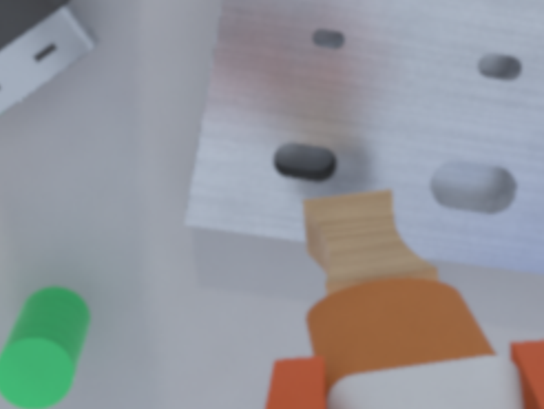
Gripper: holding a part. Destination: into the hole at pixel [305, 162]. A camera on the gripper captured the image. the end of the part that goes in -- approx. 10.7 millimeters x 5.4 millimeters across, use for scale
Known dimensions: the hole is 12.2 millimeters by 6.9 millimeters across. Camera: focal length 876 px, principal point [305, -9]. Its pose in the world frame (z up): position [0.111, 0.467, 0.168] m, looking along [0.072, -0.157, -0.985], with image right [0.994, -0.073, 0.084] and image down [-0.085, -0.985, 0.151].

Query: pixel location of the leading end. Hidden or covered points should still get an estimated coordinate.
[344, 206]
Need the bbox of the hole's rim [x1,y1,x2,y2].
[272, 142, 337, 182]
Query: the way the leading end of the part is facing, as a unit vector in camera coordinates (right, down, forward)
[-0.11, -0.13, 0.99]
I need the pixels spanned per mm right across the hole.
5.4
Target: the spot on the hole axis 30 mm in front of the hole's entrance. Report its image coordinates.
[321, 230]
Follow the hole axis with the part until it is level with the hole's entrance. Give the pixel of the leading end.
[340, 194]
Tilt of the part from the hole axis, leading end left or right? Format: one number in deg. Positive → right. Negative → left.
-1
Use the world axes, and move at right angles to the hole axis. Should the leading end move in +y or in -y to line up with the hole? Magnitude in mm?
7.0 mm +y
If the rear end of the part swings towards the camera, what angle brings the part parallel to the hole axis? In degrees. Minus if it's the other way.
-1
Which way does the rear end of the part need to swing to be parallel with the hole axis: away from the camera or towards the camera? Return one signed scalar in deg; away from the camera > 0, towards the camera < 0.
1
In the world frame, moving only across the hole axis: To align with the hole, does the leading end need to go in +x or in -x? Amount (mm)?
6.1 mm -x
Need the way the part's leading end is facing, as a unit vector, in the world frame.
[-0.02, -0.01, -1.00]
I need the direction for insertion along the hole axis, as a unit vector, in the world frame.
[0.00, 0.00, -1.00]
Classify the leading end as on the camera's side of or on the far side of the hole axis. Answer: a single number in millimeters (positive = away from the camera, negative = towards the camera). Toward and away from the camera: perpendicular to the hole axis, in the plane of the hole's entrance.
8.1
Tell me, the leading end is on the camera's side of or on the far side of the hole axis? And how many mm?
8.1 mm to the far side
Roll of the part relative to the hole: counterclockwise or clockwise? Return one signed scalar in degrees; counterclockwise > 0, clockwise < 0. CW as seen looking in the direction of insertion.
15
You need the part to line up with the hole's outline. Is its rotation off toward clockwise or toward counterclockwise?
It's off toward counterclockwise.
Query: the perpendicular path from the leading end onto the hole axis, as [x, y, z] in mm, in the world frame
[-6.1, 7.0, 0.0]
